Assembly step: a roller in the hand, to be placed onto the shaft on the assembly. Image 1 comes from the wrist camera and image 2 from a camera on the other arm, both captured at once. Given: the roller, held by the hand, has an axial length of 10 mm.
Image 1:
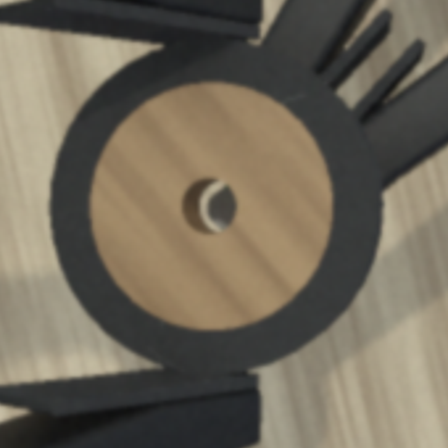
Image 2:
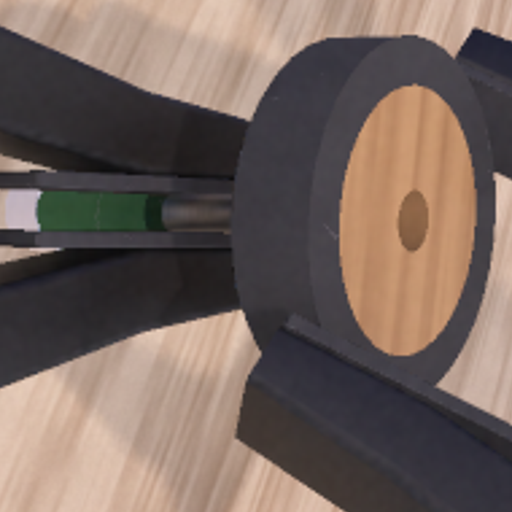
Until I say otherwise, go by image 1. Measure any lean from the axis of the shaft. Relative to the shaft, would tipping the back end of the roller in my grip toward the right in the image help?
Yes
